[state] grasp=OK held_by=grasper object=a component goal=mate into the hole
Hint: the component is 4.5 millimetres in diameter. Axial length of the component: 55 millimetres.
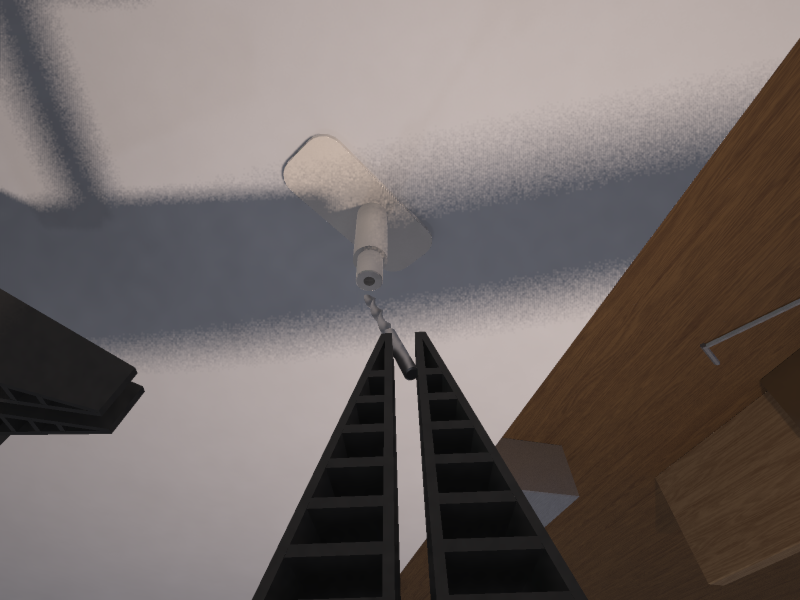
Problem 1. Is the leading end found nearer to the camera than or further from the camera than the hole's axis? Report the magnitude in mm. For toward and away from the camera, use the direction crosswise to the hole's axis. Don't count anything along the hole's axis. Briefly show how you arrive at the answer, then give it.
Leading end at [368, 297], hole at [369, 281]
Gap along the axis ≈ 6.9 mm
Pushed straight in, it lands at [369, 286]
Its miss has a component of 5.2 px further from the camera
Scale that way ≈ 1.89 px/mm
Offset = 5.2 / 1.89 = 2.8 mm
=> 2.8 mm further

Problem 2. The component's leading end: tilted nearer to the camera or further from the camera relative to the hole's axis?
further

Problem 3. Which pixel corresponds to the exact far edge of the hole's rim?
[368, 285]

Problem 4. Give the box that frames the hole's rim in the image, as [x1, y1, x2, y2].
[363, 276, 374, 285]

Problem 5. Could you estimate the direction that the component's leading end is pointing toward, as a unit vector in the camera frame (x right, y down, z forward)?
[-0.27, -0.39, 0.88]

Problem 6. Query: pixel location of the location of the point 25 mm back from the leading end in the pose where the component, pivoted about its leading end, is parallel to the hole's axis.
[366, 342]
